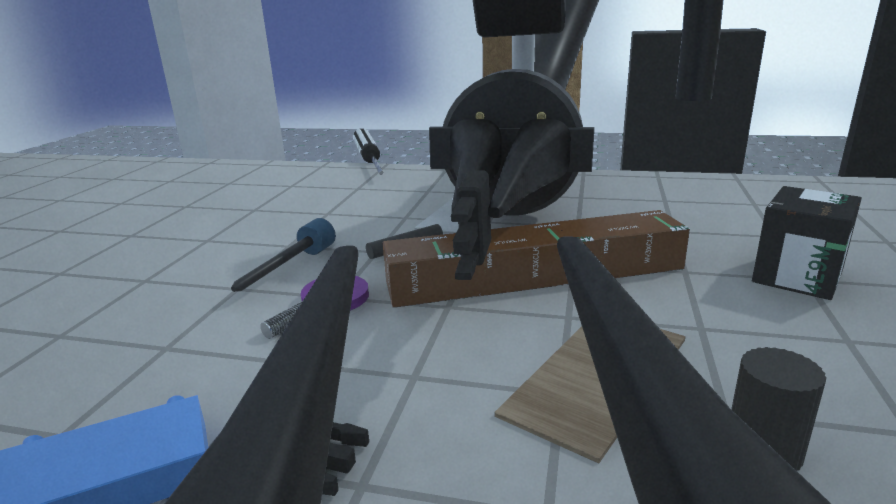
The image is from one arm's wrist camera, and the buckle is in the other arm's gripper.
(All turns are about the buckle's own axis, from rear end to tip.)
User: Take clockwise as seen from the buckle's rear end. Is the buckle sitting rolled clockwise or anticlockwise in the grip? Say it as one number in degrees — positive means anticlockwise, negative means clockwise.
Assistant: -1.8
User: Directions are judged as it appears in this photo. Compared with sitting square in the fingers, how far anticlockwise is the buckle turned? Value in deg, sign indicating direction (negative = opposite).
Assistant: +1.8
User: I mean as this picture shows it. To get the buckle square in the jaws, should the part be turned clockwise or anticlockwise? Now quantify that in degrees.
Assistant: 1.8° clockwise
